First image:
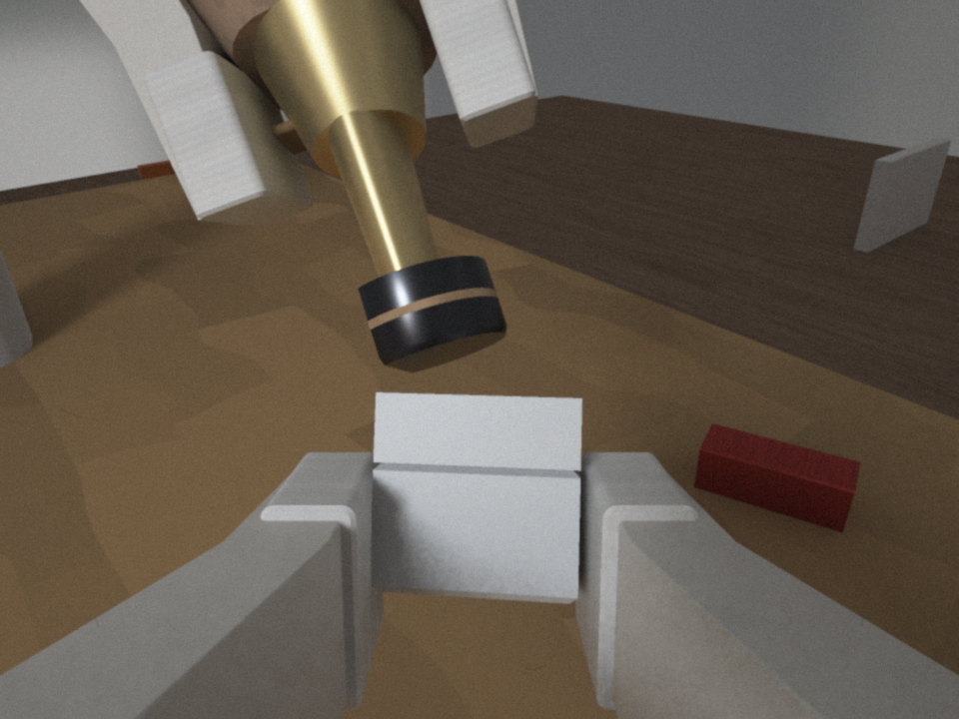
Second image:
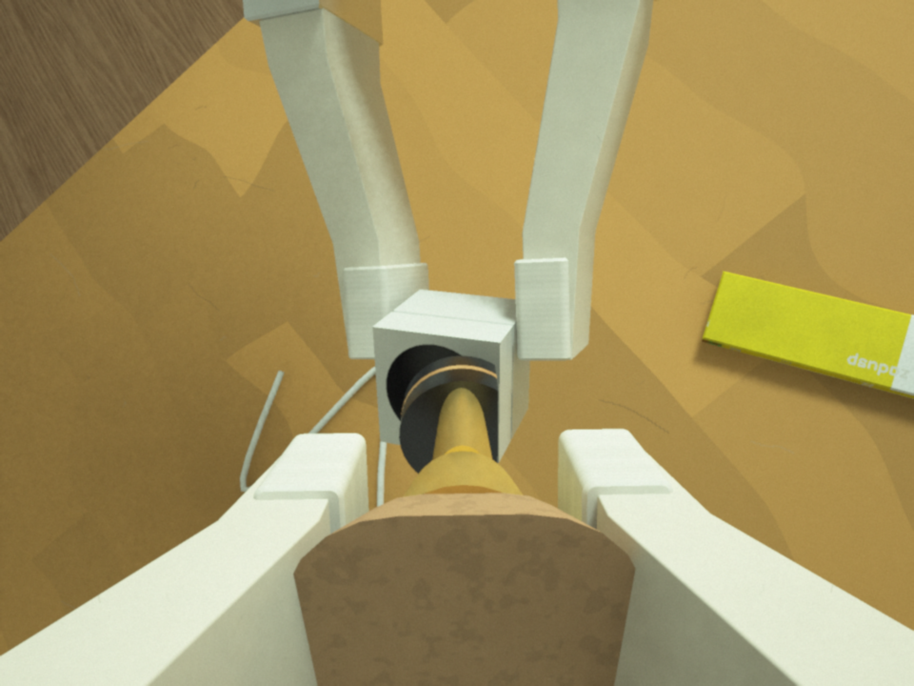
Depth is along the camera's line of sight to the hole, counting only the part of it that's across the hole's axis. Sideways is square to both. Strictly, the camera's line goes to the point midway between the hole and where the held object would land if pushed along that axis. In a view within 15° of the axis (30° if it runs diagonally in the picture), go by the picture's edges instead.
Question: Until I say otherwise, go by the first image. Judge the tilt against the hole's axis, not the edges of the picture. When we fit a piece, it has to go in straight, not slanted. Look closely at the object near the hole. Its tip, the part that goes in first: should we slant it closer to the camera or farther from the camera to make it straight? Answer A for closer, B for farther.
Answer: B
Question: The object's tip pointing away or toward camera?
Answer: toward
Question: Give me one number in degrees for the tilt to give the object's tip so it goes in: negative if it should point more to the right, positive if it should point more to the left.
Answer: +19°
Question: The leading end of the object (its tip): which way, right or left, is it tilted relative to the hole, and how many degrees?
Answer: Right, 19°
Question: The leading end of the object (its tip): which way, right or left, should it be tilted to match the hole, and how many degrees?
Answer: Left, 19°
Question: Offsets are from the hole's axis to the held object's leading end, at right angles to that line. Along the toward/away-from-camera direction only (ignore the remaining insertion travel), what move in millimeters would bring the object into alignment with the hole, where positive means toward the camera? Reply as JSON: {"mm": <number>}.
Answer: {"mm": -0.6}
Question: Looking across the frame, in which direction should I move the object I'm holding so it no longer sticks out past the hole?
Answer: To the right.
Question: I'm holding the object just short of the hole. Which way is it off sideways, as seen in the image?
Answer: Left.
